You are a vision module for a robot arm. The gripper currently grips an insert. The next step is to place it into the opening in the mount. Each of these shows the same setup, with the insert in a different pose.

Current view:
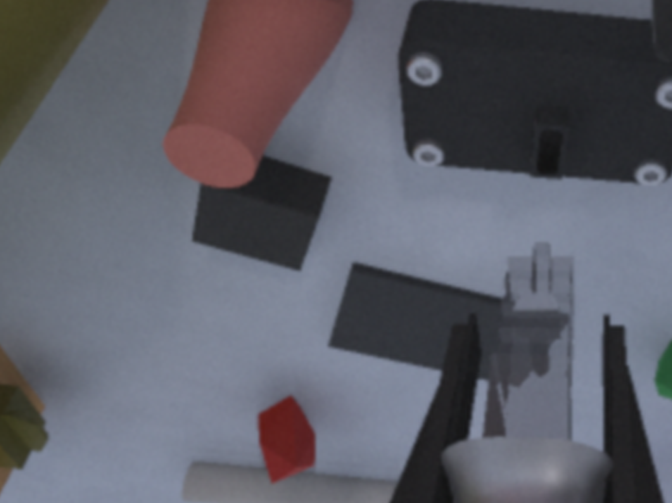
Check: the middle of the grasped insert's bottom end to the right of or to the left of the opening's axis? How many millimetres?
0 mm
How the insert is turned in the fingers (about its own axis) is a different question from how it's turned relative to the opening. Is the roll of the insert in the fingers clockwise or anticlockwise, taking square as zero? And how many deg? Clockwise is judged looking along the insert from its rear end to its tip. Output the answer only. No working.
0°
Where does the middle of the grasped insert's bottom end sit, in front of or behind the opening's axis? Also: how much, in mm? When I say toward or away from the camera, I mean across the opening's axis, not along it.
In front, 2 mm
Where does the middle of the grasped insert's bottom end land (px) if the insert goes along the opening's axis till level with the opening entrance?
[549, 147]

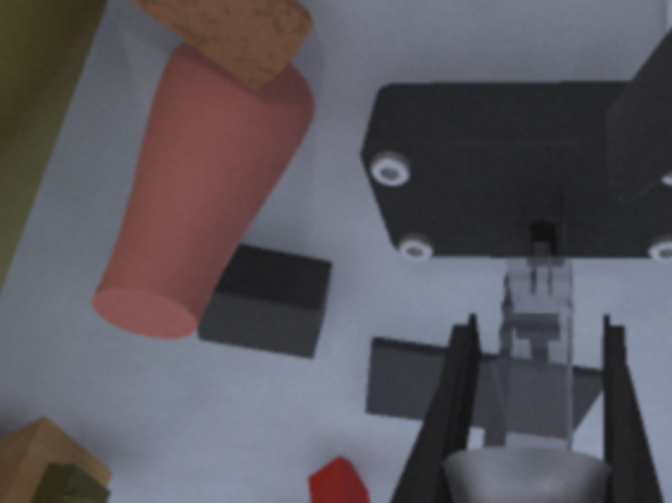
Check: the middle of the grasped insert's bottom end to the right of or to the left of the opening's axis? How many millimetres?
0 mm
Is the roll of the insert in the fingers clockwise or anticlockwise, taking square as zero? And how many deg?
0°
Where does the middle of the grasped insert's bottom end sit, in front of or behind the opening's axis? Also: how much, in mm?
0 mm
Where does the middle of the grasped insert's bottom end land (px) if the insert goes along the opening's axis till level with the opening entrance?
[543, 243]

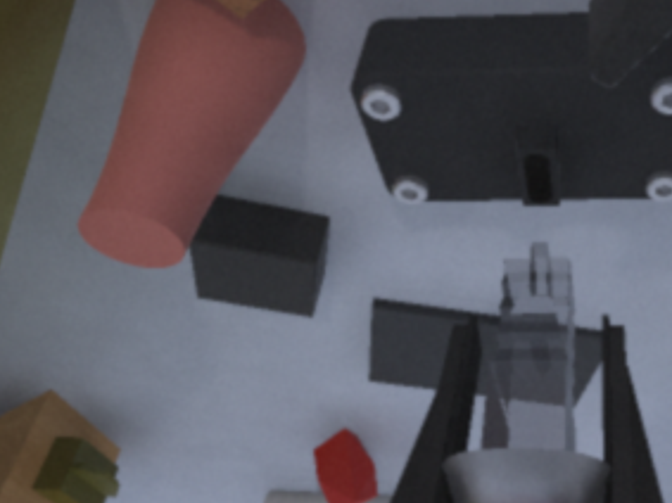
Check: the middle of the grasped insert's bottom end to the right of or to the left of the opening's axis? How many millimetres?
Right, 2 mm
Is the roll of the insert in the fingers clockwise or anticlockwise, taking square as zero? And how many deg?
Anticlockwise, 2°
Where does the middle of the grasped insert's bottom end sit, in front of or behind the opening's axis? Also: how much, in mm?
Behind, 9 mm
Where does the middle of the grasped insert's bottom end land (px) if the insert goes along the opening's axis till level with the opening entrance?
[545, 209]

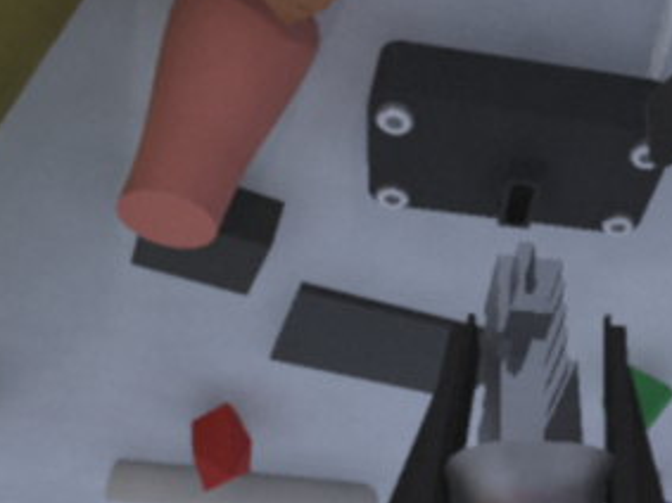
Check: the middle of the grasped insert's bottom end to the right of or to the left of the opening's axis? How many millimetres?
Right, 1 mm
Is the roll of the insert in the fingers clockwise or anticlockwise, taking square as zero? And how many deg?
Clockwise, 14°
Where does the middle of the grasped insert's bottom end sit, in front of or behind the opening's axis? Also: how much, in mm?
In front, 8 mm
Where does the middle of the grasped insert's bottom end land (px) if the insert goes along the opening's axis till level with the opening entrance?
[525, 180]
